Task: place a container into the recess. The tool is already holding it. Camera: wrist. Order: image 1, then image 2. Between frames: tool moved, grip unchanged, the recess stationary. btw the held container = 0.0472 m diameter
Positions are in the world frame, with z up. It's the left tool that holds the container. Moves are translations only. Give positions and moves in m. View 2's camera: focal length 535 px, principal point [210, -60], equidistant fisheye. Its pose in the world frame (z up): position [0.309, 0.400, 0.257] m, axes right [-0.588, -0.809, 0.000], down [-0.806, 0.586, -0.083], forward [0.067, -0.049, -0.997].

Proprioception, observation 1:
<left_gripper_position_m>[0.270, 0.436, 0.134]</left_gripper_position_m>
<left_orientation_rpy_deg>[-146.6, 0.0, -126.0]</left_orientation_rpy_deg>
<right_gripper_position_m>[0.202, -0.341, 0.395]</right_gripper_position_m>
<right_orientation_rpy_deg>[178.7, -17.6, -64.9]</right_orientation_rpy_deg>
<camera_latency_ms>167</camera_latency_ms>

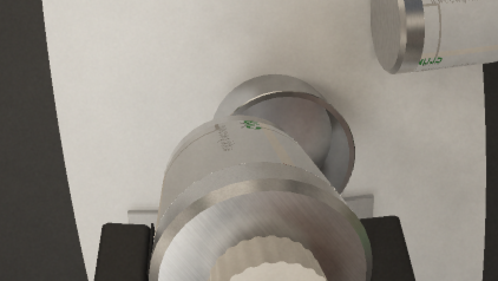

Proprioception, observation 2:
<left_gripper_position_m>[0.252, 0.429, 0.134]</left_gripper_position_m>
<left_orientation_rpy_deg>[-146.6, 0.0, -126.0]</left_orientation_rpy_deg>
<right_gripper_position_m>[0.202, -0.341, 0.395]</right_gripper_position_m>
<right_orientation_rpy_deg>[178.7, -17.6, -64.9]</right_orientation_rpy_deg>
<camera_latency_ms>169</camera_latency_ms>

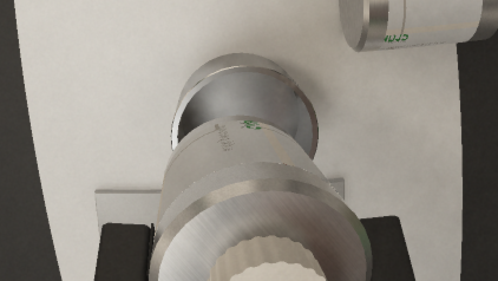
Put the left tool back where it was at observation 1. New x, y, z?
[0.270, 0.436, 0.134]
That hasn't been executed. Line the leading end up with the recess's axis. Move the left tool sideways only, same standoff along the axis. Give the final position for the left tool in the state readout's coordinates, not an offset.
[0.250, 0.423, 0.134]
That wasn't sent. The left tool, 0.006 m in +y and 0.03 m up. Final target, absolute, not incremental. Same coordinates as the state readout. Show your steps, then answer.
Now at [0.252, 0.429, 0.134]
Move by [0.000, 0.006, 0.030]
x: 0.252 + 0.000 = 0.252
y: 0.429 + 0.006 = 0.435
z: 0.134 + 0.030 = 0.164
Answer: [0.252, 0.435, 0.164]
